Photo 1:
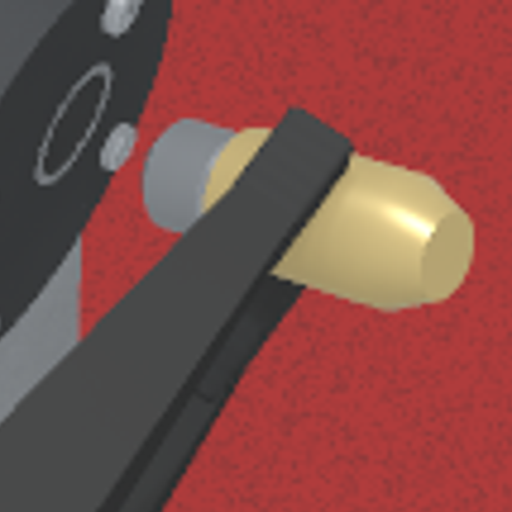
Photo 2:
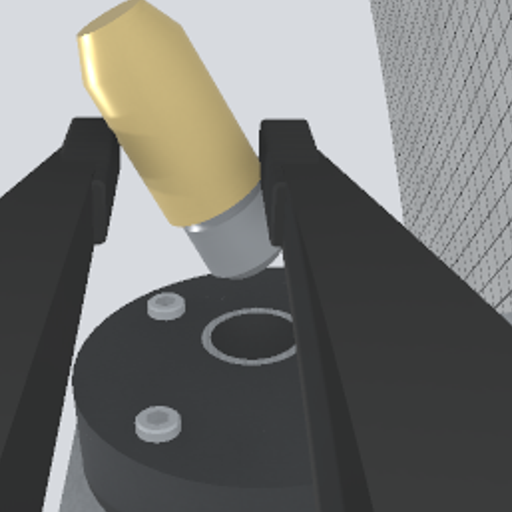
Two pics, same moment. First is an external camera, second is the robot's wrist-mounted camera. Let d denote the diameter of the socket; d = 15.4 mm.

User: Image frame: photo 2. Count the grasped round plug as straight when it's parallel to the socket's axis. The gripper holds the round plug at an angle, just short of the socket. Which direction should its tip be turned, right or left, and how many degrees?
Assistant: Left, 25.5 degrees
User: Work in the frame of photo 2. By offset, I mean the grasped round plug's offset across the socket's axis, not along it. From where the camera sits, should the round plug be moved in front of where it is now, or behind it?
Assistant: in front
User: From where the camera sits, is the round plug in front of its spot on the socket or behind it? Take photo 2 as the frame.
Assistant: behind
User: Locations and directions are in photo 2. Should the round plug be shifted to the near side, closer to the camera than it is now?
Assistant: Yes
